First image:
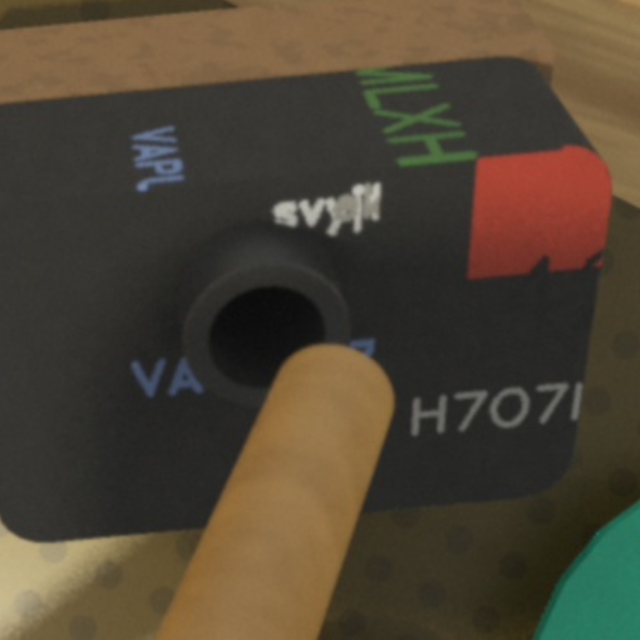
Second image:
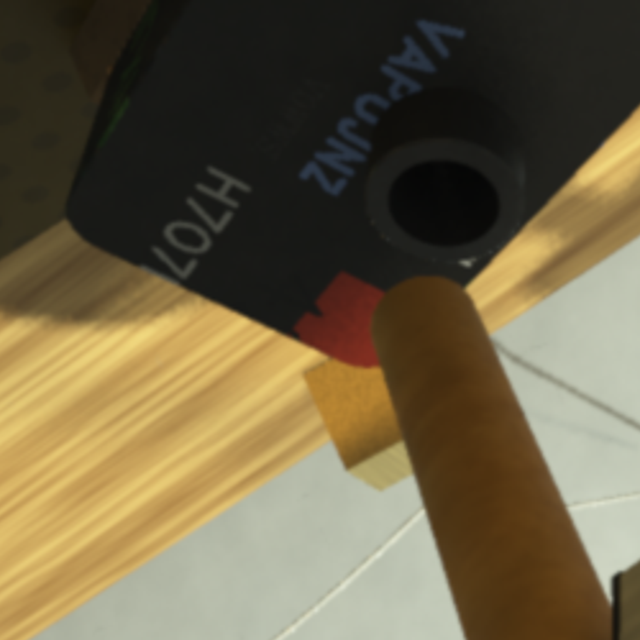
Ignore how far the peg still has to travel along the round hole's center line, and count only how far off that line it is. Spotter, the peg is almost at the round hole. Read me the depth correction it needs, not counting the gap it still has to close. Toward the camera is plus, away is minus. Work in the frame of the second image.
+5.5 mm

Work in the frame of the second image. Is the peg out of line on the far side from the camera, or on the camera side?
On the far side from the camera, 5.5 mm.

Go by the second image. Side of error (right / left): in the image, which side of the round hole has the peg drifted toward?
Left

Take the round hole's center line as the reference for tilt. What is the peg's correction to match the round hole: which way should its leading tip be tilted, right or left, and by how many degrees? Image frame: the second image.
Right, 13 degrees

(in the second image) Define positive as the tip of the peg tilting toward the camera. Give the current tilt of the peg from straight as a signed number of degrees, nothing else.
-17

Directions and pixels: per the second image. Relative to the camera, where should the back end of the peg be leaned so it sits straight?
Away from the camera
